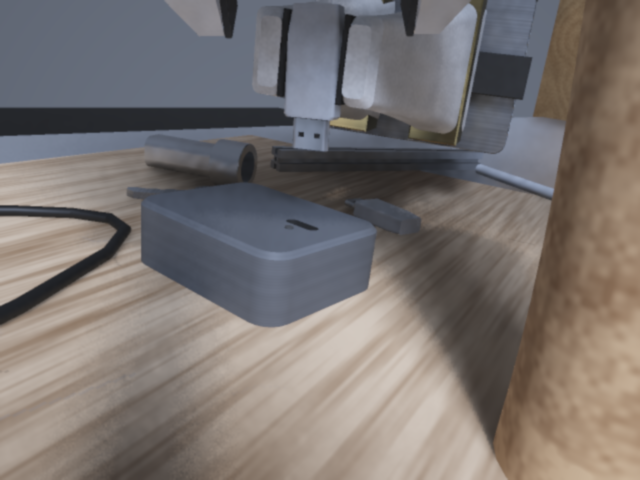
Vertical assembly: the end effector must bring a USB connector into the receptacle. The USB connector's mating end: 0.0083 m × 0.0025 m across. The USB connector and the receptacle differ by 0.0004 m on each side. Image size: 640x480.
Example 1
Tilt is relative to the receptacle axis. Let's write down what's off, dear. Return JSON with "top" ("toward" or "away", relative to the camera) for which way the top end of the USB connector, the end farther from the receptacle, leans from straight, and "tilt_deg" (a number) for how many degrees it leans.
{"top": "away", "tilt_deg": 3}

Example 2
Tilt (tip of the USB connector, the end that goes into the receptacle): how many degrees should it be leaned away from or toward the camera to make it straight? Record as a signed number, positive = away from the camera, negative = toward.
3°

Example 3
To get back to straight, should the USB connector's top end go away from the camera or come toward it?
Toward

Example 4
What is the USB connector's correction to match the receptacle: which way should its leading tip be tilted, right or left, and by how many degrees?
Left, 2 degrees

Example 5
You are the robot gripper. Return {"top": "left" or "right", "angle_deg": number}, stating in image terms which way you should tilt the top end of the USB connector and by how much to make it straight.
{"top": "right", "angle_deg": 2}
